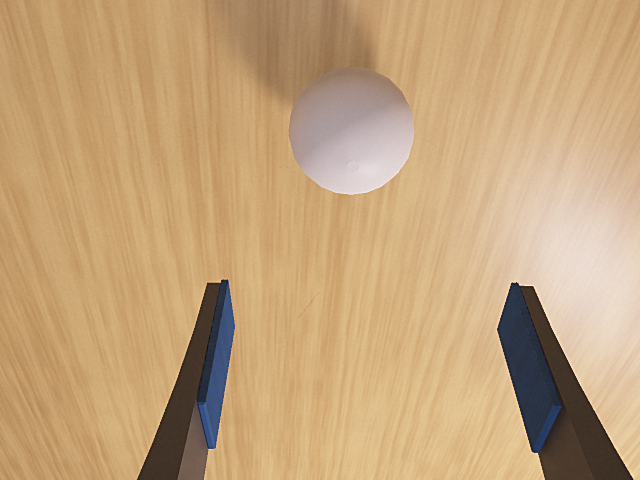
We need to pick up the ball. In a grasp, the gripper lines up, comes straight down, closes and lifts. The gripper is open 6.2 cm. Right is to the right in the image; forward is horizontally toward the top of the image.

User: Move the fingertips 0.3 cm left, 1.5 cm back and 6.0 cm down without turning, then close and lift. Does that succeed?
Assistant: No.

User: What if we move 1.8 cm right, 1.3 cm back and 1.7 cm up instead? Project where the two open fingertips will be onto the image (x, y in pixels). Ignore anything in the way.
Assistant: (310, 400) and (591, 403)

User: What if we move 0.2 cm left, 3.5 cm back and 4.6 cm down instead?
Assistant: (254, 273) and (442, 275)

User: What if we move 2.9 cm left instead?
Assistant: (106, 302) and (376, 304)

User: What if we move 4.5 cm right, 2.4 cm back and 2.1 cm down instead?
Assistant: (409, 308) and (630, 310)
